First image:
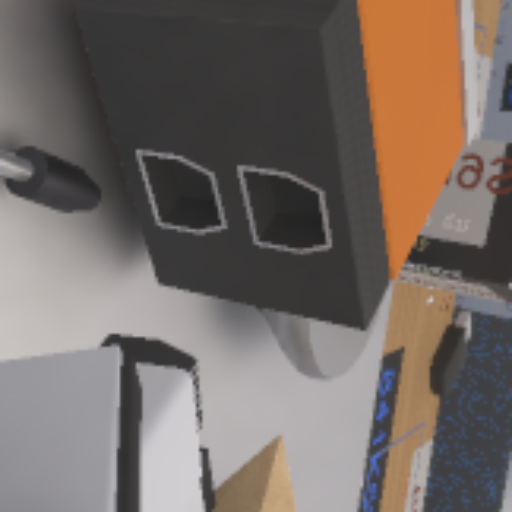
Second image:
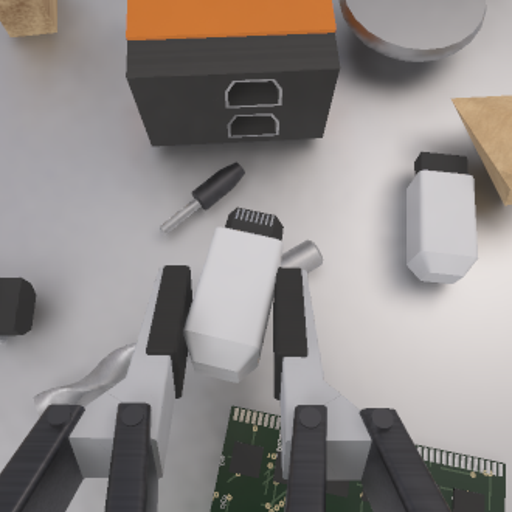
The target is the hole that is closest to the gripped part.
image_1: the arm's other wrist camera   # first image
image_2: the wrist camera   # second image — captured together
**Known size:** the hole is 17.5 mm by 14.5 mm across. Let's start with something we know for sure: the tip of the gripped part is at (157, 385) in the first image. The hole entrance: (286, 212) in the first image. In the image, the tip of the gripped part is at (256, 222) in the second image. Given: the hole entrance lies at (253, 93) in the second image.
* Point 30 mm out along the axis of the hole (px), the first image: (213, 328)
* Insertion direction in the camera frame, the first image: [0.47, -0.64, 0.60]
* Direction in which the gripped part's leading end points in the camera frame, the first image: [0.37, -0.42, 0.83]
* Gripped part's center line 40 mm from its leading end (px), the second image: (221, 351)
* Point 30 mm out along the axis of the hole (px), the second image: (259, 174)
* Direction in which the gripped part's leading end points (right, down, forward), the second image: [0.22, -0.81, 0.55]
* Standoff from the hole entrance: 45.3 mm
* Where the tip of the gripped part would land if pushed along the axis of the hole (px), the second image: (247, 97)
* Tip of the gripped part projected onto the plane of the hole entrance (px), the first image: (275, 202)
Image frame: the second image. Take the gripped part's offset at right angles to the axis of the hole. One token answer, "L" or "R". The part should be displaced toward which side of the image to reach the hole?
R
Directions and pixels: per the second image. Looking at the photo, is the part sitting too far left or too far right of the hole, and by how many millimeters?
Too far left, 2.0 mm
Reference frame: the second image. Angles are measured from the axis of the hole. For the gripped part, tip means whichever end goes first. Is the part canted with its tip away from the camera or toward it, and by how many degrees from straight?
Tip away from the camera, 11°
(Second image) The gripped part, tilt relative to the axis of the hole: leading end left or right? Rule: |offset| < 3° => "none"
Right
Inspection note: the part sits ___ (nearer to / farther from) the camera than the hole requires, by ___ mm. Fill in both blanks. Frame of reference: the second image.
Farther from, 1.8 mm
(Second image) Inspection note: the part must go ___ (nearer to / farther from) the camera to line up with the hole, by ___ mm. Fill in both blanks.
Nearer to, 1.8 mm
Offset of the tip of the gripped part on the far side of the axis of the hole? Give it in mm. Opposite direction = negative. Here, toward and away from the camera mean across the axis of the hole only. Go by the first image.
-0.6
